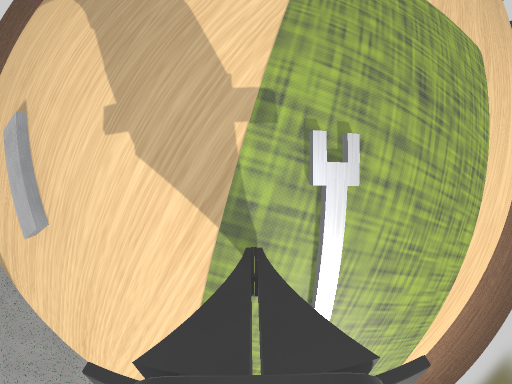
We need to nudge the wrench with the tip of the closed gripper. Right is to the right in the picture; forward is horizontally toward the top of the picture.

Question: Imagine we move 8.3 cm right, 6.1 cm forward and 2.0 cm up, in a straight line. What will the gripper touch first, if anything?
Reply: Nothing

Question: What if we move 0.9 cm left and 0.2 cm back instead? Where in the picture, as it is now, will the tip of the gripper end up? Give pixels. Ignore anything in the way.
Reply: [240, 259]

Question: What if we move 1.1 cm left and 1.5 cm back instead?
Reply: [237, 275]

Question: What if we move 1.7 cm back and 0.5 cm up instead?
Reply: [254, 281]

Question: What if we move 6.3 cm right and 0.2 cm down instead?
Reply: [343, 250]
